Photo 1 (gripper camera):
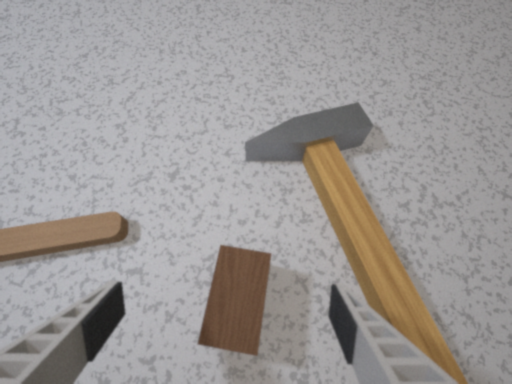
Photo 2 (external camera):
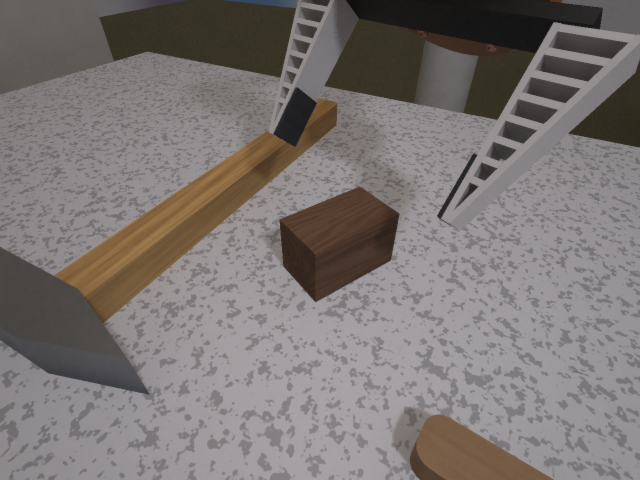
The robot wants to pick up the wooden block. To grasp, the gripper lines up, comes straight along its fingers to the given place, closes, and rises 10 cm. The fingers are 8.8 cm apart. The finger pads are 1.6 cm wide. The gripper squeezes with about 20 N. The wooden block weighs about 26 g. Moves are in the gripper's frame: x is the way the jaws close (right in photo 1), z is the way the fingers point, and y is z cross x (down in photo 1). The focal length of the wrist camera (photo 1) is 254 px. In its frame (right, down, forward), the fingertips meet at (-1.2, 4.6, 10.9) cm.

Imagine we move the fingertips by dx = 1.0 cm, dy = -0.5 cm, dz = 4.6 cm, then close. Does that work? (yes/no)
yes

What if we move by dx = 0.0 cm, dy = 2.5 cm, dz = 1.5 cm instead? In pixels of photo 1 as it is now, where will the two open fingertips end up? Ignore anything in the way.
(144, 321) and (316, 323)

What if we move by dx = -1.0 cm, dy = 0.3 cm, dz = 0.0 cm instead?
(102, 303) and (306, 305)

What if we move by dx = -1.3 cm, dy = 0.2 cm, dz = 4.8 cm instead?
(142, 249) and (286, 251)

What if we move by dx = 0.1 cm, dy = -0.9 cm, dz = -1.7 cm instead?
(99, 306) and (347, 309)

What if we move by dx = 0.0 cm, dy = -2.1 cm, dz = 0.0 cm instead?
(119, 251) and (334, 254)

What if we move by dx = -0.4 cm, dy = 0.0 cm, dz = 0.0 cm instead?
(115, 297) and (321, 300)

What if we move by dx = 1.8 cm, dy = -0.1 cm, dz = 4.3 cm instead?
(191, 249) and (339, 252)
